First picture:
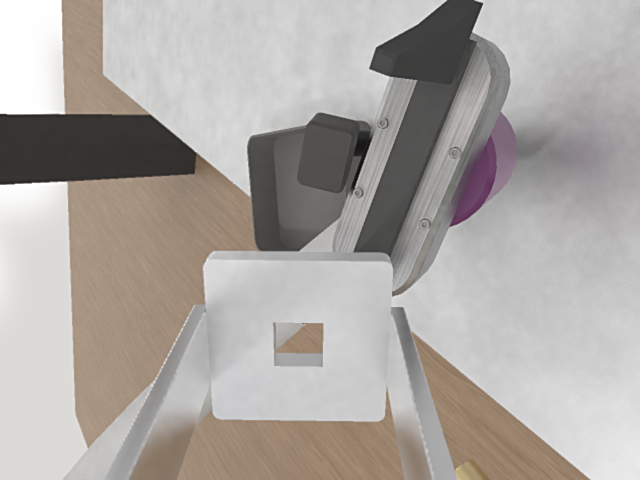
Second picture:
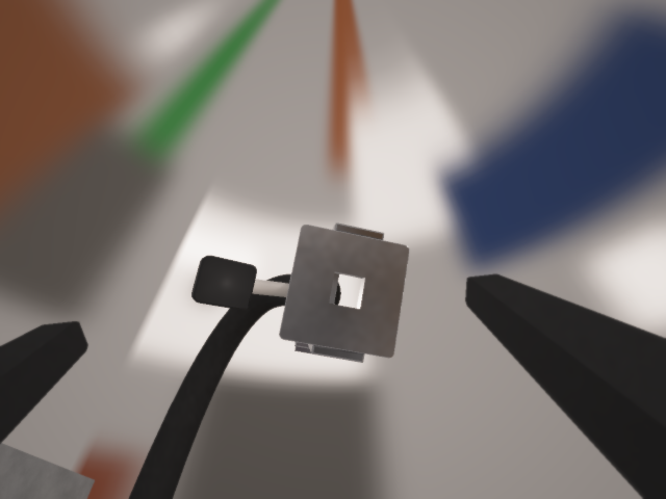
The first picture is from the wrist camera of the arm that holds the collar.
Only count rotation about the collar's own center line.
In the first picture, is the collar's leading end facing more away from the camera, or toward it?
away
